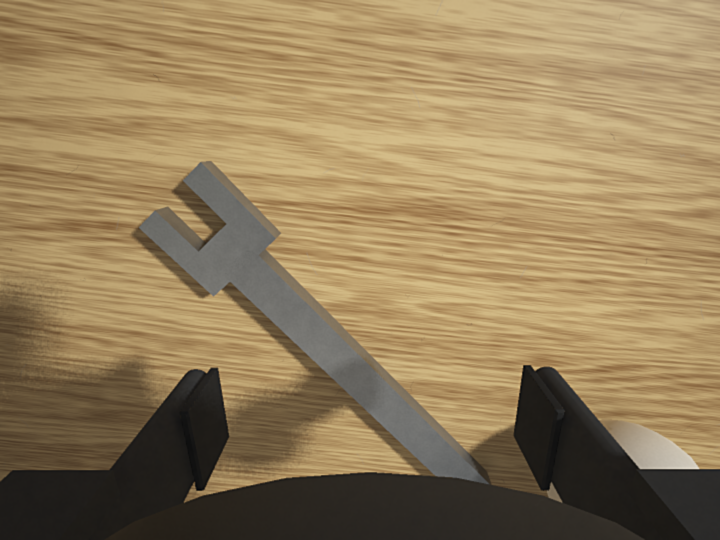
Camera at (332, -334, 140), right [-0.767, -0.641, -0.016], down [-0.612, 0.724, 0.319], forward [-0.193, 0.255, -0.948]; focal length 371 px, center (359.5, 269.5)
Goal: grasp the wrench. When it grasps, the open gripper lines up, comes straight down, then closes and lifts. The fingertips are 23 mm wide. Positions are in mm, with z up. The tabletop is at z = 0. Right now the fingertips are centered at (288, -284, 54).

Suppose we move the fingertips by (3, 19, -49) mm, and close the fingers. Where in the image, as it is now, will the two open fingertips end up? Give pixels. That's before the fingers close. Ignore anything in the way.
(236, 351) and (432, 349)

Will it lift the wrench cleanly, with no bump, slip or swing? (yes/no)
yes

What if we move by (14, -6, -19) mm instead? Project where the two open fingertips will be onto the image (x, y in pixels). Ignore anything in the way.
(218, 325) and (476, 322)

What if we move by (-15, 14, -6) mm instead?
(248, 443) and (508, 442)
